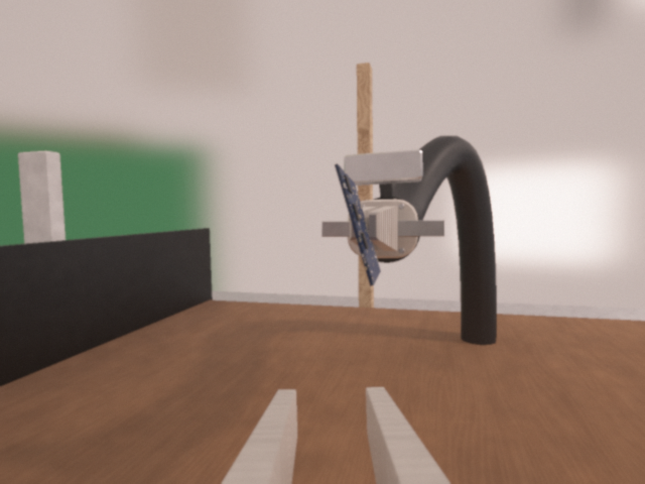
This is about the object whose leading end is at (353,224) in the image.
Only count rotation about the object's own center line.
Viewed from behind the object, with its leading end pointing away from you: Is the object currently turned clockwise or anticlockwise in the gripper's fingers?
clockwise

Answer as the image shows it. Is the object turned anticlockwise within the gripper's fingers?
yes

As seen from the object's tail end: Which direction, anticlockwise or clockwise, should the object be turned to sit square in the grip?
anticlockwise
